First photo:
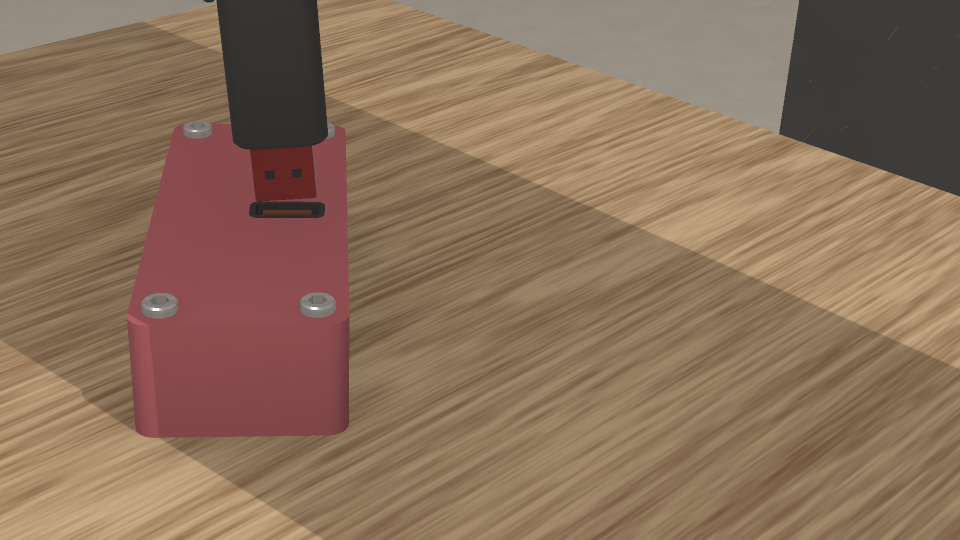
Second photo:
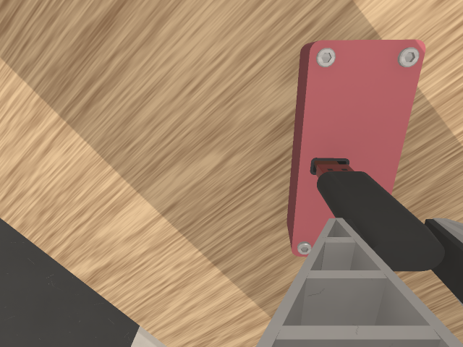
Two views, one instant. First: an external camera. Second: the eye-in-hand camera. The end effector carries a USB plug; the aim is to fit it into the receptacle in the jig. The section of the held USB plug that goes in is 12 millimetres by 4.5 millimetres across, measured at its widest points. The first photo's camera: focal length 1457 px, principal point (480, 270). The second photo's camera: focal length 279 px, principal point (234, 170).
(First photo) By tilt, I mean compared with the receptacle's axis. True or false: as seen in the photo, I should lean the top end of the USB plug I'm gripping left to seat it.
False
